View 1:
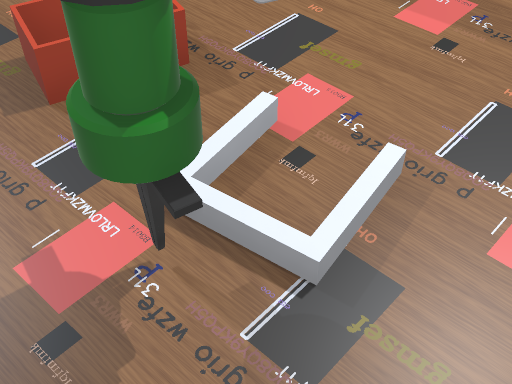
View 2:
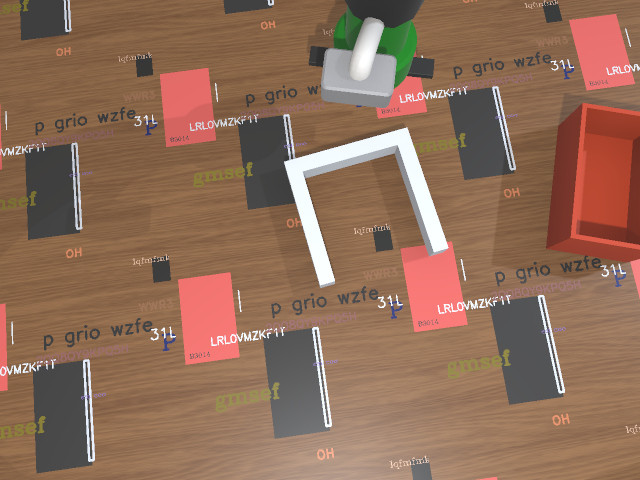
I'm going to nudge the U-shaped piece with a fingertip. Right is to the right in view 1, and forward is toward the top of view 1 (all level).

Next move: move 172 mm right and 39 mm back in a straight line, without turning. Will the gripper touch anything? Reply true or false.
true
